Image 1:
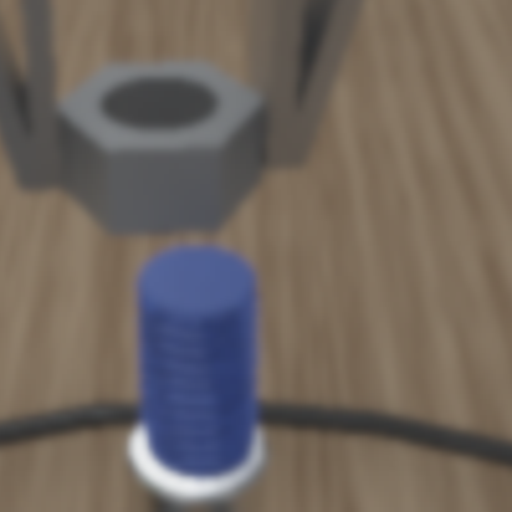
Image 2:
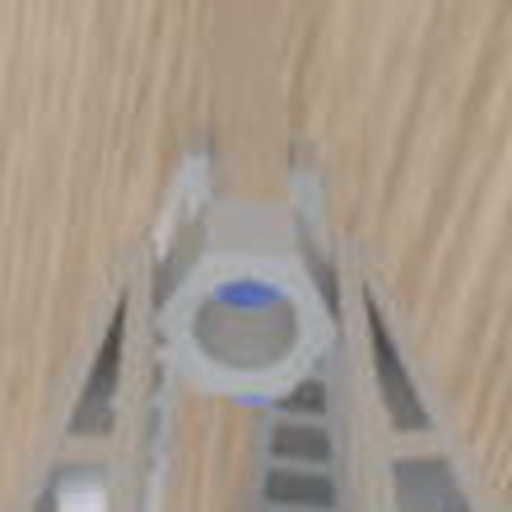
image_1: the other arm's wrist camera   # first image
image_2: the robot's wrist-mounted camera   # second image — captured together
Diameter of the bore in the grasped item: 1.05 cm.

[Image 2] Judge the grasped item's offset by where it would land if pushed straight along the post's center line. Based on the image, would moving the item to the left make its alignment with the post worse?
Yes

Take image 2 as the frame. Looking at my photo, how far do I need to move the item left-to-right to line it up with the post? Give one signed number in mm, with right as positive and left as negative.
+1 mm

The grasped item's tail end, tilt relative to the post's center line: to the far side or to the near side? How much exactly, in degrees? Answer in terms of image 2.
0.0°

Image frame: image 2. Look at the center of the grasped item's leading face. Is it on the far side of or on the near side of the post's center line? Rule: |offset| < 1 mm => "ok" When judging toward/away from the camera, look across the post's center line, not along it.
Near side
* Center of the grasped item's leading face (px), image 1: (161, 186)
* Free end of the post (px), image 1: (197, 277)
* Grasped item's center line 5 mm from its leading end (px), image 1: (160, 137)
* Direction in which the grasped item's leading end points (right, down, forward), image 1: [0.02, 0.92, 0.38]
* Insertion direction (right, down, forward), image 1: [0.02, 0.92, 0.38]
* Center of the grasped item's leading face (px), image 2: (244, 265)
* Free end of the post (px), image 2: (256, 368)
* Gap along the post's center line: 0 mm
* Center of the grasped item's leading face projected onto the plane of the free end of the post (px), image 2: (244, 262)
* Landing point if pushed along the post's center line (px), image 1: (161, 190)
